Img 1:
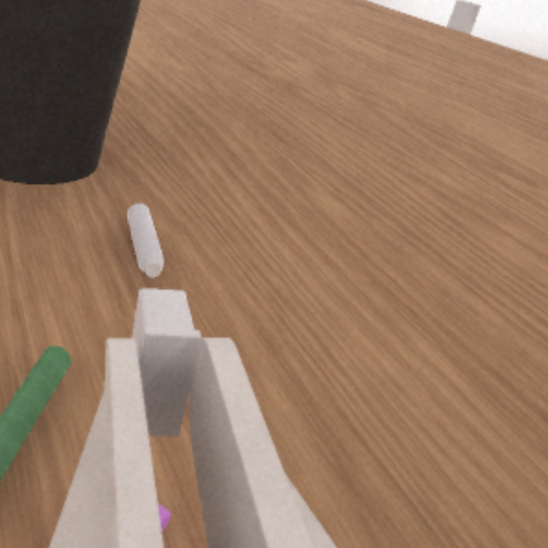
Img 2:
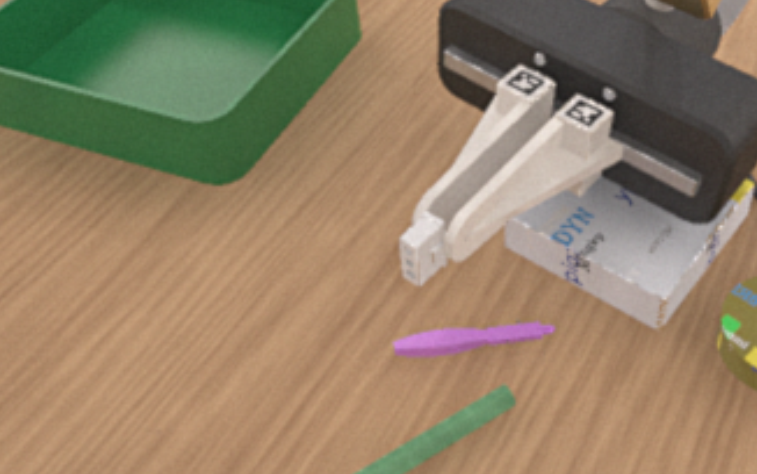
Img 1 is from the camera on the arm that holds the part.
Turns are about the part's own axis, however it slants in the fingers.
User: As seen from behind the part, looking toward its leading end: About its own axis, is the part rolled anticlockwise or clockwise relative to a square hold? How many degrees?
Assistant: 4° clockwise

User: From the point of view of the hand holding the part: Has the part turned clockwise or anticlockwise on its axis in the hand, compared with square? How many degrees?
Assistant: 4° clockwise
